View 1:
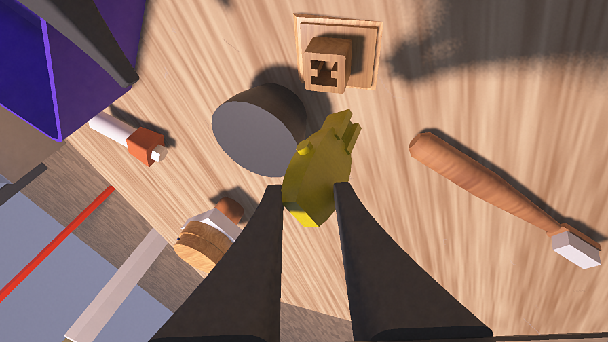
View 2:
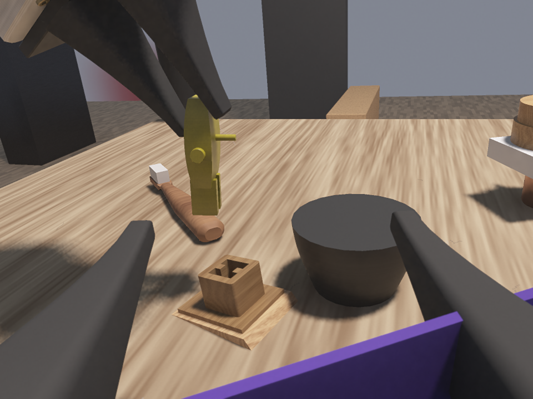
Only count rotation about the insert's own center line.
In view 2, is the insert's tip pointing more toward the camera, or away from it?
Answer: away

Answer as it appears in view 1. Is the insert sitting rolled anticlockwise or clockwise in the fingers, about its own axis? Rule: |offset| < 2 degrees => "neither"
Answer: anticlockwise

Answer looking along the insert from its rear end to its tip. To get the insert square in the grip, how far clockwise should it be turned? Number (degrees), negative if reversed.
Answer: +36
